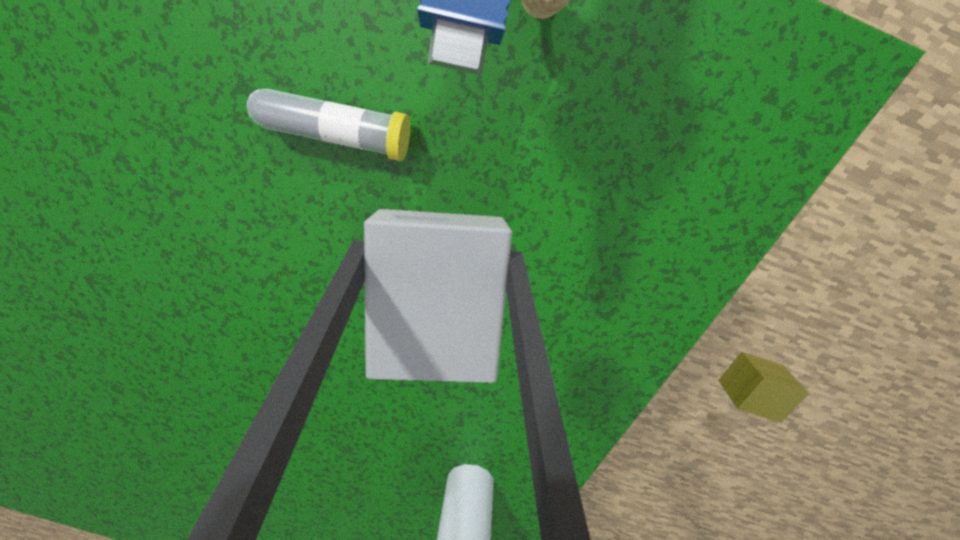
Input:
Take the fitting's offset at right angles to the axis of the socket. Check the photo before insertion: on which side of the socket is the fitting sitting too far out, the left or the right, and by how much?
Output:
The right, 8 mm

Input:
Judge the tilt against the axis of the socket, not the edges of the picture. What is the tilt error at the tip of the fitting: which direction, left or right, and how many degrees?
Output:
Left, 7°

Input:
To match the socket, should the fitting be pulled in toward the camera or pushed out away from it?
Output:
Pulled in

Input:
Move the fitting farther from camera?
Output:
No

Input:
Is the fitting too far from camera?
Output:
Yes

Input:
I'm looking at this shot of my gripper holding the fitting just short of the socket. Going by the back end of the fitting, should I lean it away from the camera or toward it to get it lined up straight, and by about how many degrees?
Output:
Toward the camera, 8°

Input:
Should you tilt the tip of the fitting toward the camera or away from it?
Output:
away
